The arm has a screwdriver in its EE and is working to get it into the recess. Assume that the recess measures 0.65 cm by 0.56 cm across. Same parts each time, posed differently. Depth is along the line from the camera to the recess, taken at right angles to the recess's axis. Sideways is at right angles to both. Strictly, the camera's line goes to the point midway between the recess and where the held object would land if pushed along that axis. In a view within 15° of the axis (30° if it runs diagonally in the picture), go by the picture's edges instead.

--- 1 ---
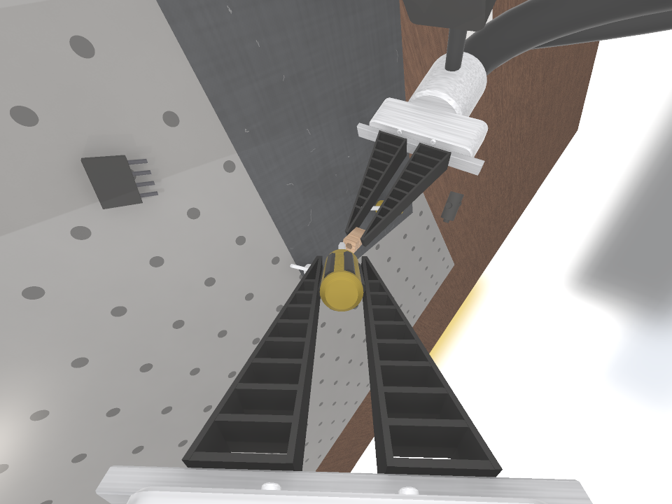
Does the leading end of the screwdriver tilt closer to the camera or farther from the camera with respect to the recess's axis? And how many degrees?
30° farther

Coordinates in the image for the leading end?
(342, 245)

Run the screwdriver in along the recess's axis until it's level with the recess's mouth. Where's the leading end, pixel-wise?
(343, 243)

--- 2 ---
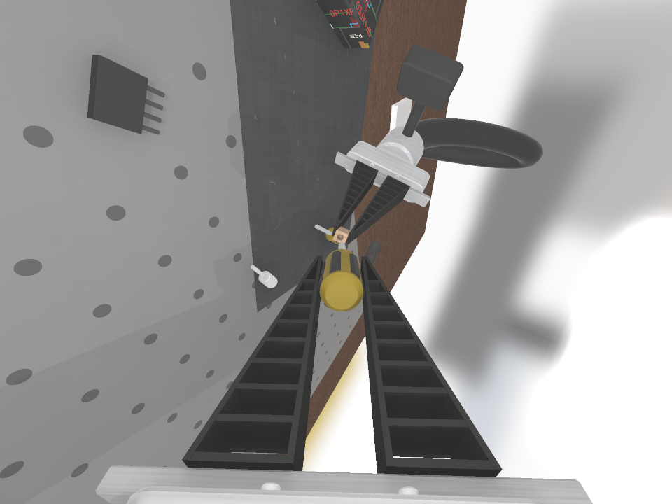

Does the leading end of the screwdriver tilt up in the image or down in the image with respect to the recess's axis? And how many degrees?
4° up

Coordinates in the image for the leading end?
(342, 245)

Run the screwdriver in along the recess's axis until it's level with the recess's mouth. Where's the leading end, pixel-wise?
(345, 240)

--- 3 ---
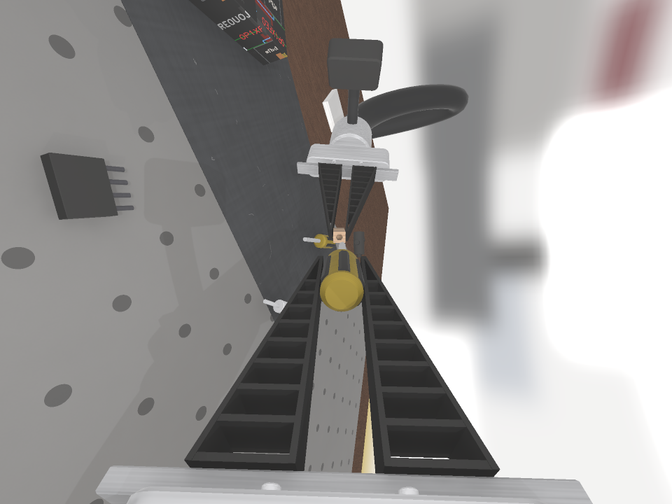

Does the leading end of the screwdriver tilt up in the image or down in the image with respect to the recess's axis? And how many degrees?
3° up

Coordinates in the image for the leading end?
(342, 245)

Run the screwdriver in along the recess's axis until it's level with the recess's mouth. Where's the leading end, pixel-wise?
(340, 239)

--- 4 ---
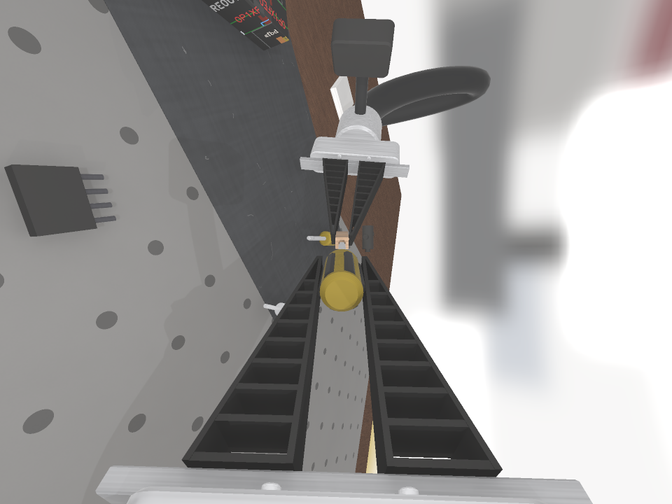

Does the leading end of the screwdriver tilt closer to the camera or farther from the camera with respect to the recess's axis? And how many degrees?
0°

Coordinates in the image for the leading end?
(342, 245)

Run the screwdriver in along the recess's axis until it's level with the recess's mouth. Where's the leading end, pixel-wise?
(342, 243)

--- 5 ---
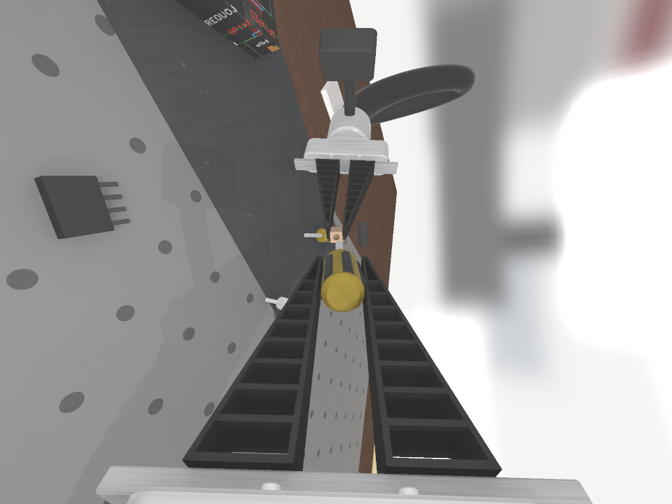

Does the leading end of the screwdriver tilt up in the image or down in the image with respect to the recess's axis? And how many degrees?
1° up

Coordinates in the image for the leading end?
(338, 243)

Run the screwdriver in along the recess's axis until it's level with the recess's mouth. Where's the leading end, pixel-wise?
(338, 236)

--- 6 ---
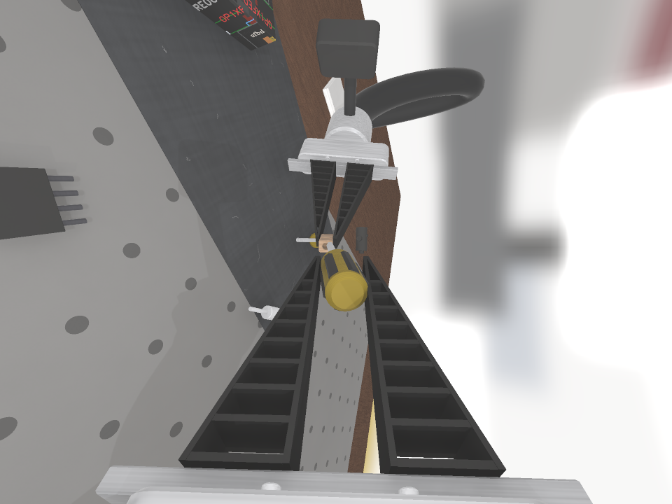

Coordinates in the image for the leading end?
(329, 245)

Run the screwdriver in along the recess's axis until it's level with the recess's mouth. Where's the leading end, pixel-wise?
(330, 244)

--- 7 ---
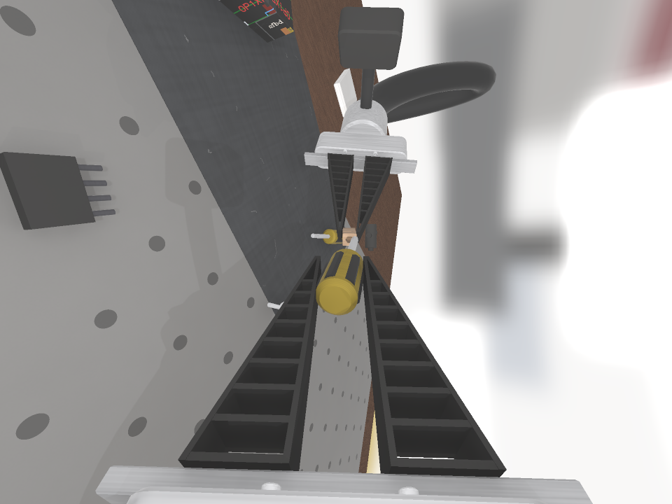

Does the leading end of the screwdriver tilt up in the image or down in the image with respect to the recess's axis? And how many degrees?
5° up

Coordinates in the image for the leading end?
(355, 239)

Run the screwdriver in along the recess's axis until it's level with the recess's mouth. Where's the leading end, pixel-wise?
(354, 239)
